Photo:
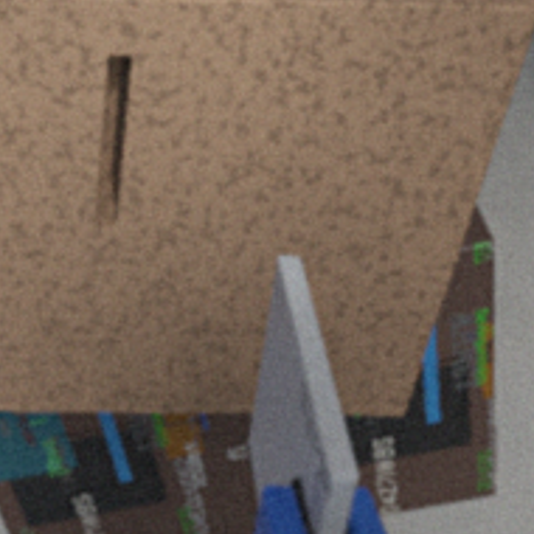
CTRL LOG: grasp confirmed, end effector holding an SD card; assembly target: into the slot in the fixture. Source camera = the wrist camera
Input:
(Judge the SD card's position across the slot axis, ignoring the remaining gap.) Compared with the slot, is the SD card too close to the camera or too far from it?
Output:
Too far

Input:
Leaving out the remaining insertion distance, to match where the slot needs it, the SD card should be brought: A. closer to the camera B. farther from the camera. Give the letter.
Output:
A

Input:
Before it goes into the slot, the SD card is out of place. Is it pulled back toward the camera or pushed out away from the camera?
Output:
Pushed out

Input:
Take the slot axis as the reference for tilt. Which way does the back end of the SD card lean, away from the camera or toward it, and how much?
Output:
Toward the camera, 5.5 degrees.

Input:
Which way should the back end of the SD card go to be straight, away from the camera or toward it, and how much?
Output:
Away from the camera, 5.5 degrees.

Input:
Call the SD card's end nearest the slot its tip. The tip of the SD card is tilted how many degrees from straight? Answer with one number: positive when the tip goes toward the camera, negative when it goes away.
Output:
-5.5°

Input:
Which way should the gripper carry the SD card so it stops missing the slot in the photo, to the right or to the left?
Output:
It should carry it to the left.

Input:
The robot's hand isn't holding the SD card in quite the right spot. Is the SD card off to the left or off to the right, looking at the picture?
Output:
It's off to the right.

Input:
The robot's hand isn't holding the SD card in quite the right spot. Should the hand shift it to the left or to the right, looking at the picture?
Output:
It should shift it to the left.
